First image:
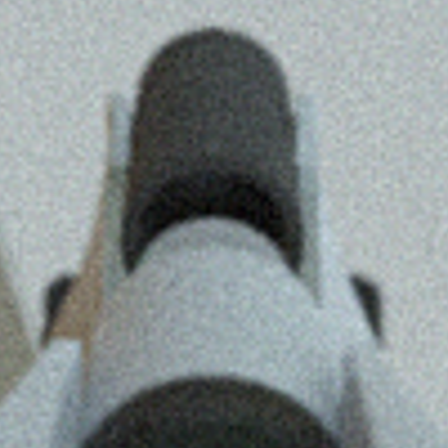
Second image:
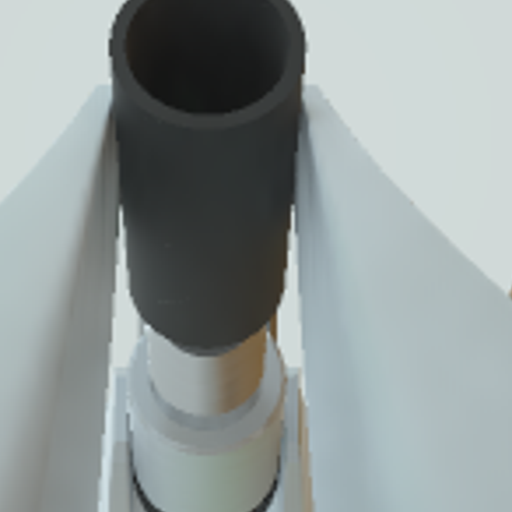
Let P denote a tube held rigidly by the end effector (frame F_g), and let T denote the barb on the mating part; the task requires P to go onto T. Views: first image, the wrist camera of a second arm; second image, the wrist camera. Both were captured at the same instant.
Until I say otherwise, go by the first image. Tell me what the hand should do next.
It's lined up and straight, so push it straight on.
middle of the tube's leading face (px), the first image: (212, 243)
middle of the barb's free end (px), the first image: (212, 278)
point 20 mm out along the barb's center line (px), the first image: (212, 198)
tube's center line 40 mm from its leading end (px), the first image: (213, 108)
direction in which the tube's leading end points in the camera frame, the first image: [0.02, 0.41, -0.91]
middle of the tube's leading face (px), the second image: (206, 277)
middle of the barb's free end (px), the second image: (206, 312)
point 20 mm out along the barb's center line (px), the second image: (207, 221)
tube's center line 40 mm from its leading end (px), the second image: (207, 56)
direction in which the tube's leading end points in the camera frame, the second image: [-0.02, 0.52, 0.85]
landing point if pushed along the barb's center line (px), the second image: (206, 312)
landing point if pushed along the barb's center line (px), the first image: (212, 278)
